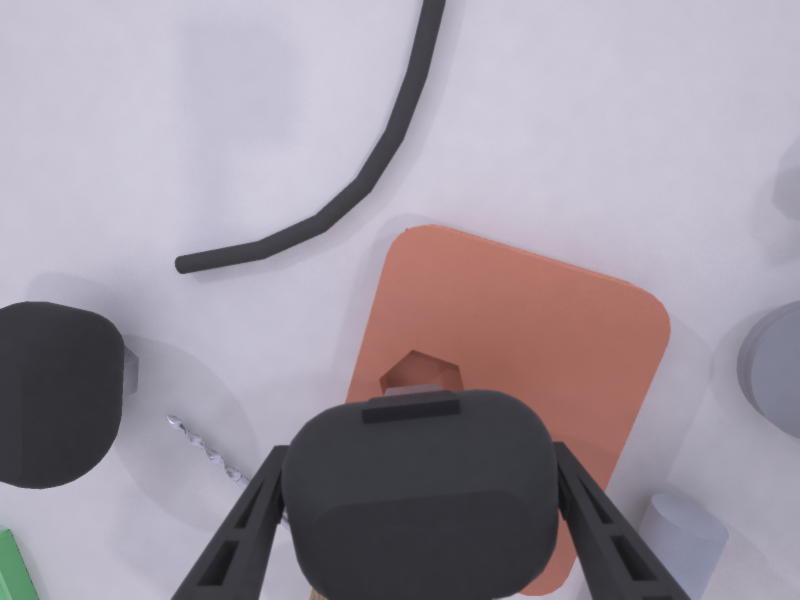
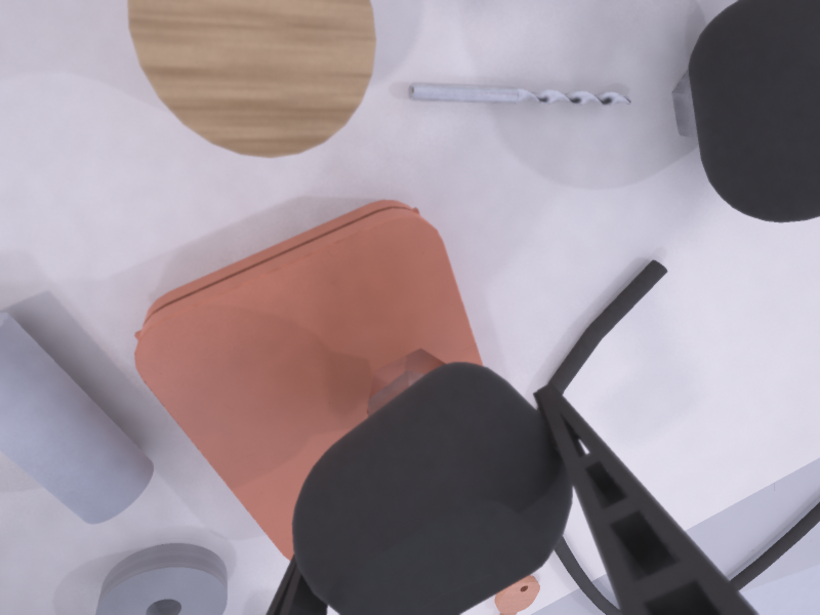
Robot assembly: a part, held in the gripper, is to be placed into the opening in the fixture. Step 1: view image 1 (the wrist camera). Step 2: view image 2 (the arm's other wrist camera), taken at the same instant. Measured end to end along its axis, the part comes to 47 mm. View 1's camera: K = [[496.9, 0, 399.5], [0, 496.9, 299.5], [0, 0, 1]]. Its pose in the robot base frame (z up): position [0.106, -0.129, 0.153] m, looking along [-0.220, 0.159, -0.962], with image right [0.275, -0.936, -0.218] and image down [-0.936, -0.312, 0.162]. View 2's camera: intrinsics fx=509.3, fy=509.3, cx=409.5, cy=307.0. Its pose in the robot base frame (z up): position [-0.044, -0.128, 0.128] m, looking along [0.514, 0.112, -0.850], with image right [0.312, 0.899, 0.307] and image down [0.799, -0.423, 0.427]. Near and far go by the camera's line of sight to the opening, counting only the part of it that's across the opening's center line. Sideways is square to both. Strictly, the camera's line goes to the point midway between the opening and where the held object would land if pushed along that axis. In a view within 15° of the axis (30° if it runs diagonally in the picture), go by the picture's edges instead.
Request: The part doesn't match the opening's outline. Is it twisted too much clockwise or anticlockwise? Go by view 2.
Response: anticlockwise
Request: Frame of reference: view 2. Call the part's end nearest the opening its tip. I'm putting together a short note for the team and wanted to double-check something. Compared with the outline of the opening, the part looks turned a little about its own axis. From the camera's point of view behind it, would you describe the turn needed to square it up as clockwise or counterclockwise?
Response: Clockwise
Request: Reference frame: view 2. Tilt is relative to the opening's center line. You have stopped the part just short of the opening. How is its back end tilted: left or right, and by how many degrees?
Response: Left, 14°
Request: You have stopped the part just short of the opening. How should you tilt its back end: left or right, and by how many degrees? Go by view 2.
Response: Right, 14°
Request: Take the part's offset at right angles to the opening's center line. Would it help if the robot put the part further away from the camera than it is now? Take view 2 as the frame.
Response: Yes
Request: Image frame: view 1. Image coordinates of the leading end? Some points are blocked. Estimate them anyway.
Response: (416, 422)
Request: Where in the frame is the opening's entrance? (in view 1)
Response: (423, 395)
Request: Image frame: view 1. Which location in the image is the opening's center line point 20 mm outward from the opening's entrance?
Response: (409, 422)
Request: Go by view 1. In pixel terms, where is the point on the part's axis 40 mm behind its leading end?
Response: (422, 527)
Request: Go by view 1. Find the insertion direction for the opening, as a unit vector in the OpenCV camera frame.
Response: [0.22, -0.16, 0.96]
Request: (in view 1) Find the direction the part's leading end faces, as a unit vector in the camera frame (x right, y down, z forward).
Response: [0.00, -0.28, 0.96]
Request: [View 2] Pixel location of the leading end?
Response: (417, 408)
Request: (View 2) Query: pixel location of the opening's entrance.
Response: (411, 391)
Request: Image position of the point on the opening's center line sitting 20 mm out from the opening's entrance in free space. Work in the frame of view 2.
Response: (436, 436)
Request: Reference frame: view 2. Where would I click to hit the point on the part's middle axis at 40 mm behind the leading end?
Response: (433, 543)
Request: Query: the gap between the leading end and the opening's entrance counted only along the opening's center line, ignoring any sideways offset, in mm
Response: 11.3 mm
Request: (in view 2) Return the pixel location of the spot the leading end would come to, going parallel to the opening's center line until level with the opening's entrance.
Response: (404, 384)
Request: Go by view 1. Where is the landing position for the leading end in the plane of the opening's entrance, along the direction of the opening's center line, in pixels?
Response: (423, 406)
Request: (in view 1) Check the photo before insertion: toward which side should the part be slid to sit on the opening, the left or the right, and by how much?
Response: The left, 1.6 mm
